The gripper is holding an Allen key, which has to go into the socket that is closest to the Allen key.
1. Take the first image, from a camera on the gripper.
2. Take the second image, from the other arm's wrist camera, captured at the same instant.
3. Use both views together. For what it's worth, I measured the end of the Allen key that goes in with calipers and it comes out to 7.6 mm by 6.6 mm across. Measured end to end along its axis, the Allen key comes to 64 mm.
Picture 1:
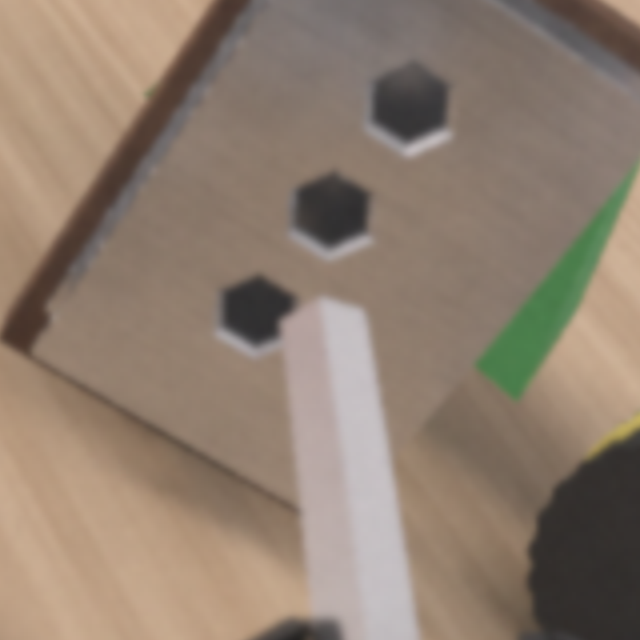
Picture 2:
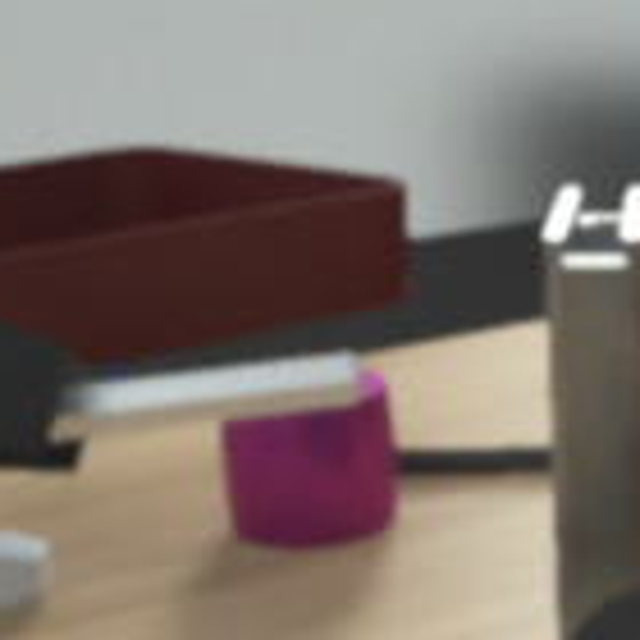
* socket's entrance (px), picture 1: (331, 215)
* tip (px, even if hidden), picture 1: (324, 331)
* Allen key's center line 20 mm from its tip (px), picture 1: (348, 507)
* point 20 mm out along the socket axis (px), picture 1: (327, 319)
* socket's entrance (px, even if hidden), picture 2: (562, 398)
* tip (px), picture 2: (358, 378)
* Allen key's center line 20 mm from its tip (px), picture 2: (213, 395)
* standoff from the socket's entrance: 27.8 mm
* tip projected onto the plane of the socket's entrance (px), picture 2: (562, 375)
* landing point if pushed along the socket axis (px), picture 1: (331, 184)
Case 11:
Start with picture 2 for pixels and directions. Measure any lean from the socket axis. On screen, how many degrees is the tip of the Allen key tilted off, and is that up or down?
6°, up
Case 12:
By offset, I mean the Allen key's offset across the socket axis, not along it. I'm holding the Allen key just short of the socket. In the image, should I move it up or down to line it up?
down
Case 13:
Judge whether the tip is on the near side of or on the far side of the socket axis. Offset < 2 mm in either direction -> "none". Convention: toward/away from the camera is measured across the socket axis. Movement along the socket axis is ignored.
none
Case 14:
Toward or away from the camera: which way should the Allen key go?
Toward the camera
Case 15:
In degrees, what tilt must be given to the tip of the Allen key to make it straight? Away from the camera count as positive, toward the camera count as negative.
-9°
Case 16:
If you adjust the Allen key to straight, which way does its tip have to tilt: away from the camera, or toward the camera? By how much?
Toward the camera, 9 degrees
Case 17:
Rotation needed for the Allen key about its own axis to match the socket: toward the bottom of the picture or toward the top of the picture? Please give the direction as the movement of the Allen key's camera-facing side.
down
